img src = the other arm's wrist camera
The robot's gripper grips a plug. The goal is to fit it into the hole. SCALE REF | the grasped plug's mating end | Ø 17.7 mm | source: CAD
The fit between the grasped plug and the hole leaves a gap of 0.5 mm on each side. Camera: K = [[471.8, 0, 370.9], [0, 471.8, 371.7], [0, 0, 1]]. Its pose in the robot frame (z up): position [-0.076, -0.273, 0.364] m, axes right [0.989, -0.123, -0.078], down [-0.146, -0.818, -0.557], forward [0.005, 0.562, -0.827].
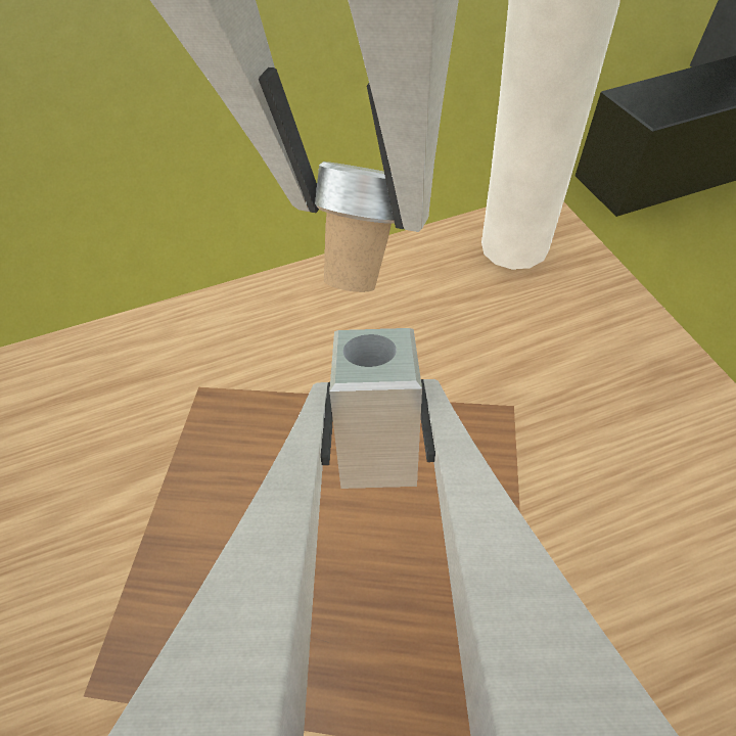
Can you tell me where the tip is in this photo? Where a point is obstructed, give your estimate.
[349, 284]
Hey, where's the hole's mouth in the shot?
[369, 349]
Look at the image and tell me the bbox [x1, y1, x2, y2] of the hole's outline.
[343, 334, 396, 366]
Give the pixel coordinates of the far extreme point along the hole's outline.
[368, 334]
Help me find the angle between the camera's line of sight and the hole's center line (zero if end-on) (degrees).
53
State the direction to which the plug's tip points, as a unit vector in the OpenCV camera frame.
[-0.16, 0.90, 0.41]
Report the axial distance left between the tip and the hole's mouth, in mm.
31
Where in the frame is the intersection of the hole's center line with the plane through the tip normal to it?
[366, 268]
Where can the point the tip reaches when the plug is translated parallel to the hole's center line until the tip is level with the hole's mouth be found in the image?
[355, 367]
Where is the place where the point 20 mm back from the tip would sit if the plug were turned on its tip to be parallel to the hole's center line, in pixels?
[345, 216]
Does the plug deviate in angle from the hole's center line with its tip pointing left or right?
Left
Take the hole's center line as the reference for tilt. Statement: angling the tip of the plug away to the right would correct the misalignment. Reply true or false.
true
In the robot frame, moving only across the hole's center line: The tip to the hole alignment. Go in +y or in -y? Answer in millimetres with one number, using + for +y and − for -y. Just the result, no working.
9
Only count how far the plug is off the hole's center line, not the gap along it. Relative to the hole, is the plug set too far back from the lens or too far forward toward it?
Too far forward toward the lens, 9 mm.
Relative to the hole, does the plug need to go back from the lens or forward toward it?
Back from the lens, 9 mm.
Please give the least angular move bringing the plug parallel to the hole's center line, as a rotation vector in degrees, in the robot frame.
[14, -12, 2]
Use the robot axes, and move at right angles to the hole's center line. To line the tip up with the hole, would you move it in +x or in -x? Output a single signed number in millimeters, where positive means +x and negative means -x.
6
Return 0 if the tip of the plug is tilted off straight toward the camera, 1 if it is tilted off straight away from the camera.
0
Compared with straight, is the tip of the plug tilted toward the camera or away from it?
The tip is tilted 15° toward the camera.
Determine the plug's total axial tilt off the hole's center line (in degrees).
19
